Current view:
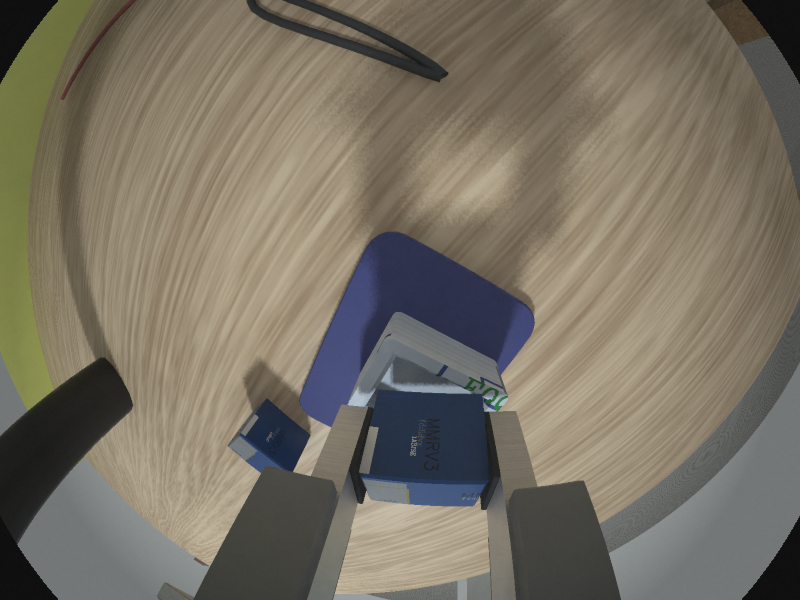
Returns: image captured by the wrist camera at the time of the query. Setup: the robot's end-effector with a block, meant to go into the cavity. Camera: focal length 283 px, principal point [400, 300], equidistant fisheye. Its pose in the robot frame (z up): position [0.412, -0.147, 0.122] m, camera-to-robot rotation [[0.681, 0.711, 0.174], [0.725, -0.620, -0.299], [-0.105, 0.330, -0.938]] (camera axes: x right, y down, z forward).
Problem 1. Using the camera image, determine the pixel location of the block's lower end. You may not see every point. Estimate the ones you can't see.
[429, 411]
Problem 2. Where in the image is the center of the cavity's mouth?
[425, 407]
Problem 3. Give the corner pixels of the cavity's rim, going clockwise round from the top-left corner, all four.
[395, 358], [487, 402], [448, 444], [364, 408]
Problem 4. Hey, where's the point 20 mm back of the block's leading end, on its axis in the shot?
[426, 455]
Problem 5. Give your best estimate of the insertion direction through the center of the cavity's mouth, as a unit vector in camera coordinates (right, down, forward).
[0.11, -0.33, 0.94]
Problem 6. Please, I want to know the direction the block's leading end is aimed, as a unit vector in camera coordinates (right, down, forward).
[0.12, -0.52, 0.84]
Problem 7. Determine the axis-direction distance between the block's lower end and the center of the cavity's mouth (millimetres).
4.6
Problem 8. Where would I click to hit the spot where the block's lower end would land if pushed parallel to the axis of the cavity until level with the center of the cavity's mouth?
[429, 403]
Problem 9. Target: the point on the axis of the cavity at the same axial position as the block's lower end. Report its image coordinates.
[424, 414]
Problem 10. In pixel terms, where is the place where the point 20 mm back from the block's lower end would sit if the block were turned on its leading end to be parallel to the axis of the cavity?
[427, 448]
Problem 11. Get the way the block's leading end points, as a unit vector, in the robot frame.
[-0.14, 0.16, -0.98]
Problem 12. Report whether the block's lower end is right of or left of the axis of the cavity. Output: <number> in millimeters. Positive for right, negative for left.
+1.6
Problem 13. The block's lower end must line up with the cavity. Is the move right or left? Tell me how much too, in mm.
1.6 mm left
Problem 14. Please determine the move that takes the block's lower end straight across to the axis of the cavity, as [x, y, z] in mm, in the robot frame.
[0.3, -2.5, 0.0]
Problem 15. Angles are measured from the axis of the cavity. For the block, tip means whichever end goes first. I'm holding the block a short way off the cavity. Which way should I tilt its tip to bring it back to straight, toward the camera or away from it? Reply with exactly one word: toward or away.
away
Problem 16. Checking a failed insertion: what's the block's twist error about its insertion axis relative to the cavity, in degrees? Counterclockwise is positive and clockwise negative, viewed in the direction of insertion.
29°
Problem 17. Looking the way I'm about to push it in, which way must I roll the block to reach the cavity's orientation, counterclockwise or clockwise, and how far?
Clockwise, 29°.
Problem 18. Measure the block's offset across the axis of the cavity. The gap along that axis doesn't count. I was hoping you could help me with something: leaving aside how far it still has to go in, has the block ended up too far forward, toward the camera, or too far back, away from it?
forward
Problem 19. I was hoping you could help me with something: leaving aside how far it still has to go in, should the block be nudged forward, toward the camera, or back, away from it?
back
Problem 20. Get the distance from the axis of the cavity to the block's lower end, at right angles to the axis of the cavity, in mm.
2.5
